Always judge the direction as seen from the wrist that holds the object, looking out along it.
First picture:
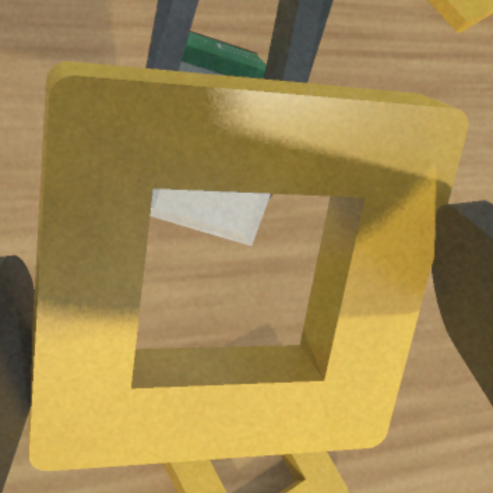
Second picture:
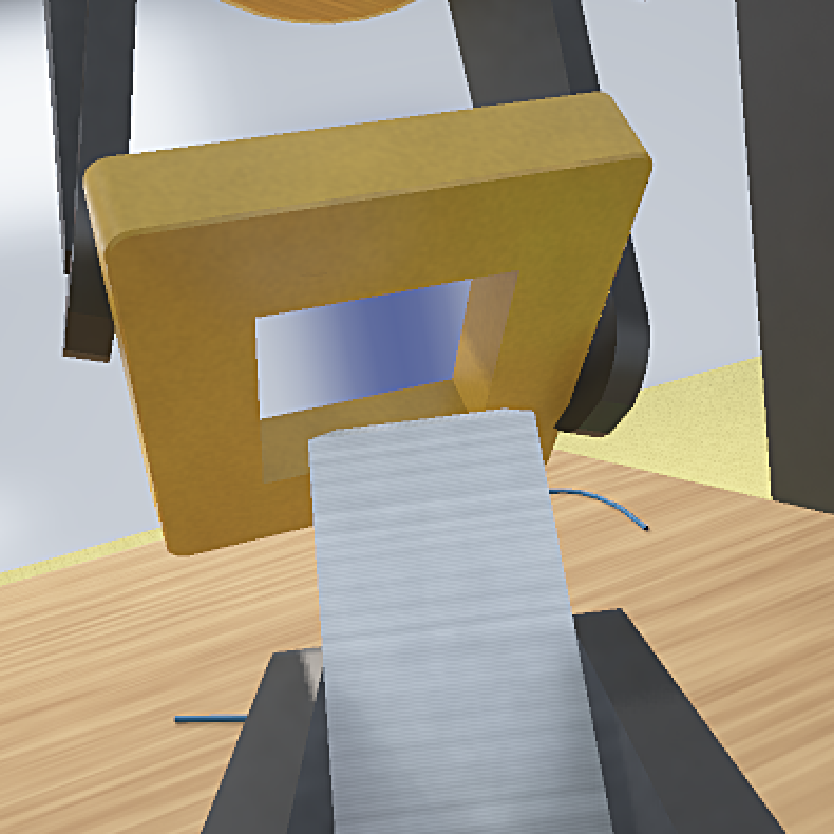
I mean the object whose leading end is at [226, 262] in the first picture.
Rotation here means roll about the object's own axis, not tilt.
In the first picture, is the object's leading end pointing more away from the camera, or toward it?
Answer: Away

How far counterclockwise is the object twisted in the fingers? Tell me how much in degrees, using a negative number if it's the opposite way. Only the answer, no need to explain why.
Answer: -14.8
